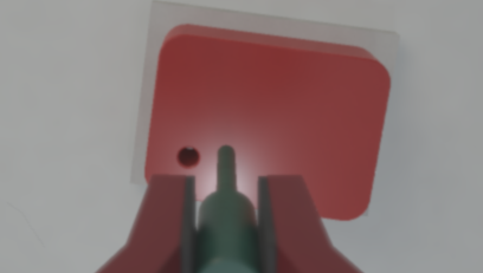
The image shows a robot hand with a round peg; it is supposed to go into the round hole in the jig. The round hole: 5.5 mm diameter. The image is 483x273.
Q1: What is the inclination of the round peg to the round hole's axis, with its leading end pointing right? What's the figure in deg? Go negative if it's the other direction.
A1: +1
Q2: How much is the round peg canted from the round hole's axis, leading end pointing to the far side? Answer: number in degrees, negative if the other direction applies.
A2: +1
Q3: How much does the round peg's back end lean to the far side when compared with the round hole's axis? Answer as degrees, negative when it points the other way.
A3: -1
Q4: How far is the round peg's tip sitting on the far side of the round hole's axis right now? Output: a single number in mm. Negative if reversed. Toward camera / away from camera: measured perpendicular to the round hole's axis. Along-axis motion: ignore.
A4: -2.2
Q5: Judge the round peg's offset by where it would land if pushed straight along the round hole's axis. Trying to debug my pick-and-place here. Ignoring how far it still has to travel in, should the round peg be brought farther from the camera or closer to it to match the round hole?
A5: Farther
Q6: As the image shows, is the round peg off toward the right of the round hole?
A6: Yes
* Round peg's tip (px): [226, 153]
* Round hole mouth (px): [188, 157]
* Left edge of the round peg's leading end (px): [217, 153]
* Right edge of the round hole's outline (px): [198, 158]
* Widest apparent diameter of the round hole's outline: 21 px
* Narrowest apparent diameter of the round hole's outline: 19 px
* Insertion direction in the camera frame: [0.05, -0.15, 0.99]
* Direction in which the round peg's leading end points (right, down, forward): [0.06, -0.13, 0.99]
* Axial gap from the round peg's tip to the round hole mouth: 1.7 mm
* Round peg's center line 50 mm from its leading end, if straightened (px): [229, 248]
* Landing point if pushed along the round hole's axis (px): [226, 151]
